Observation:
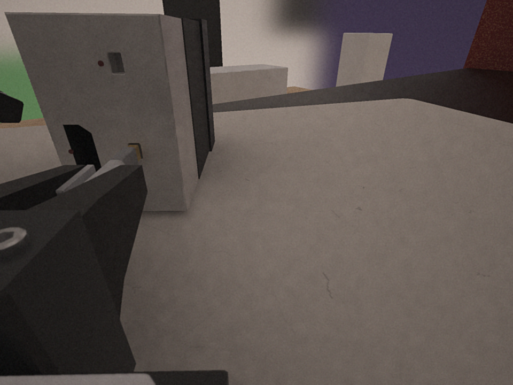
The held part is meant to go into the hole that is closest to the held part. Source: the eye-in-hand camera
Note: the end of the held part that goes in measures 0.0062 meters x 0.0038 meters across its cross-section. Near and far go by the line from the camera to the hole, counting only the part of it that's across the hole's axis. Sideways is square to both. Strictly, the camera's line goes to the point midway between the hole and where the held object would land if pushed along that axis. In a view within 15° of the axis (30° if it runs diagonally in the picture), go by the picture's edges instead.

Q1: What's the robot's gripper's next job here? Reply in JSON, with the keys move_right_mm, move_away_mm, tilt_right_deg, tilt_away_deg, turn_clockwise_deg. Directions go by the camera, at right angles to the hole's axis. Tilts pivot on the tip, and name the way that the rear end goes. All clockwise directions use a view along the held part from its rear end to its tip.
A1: {"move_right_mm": 0.0, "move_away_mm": 0.0, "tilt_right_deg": 0, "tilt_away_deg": 0, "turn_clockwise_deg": 0}
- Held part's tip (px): [135, 151]
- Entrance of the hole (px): [135, 151]
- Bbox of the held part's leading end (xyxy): [129, 144, 141, 158]
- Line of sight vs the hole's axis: 30°
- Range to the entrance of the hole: 13.0 cm
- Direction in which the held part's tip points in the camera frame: [-0.02, -0.50, 0.87]
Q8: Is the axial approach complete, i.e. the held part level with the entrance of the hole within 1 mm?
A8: Yes
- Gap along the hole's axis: 0.0004 m
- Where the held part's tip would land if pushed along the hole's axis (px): [135, 151]
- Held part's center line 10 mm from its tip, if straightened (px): [126, 161]
